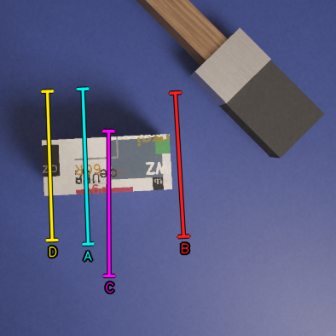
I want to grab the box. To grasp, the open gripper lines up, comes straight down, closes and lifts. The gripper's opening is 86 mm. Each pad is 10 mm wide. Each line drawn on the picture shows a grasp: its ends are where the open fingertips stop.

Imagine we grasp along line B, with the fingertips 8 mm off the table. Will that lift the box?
No
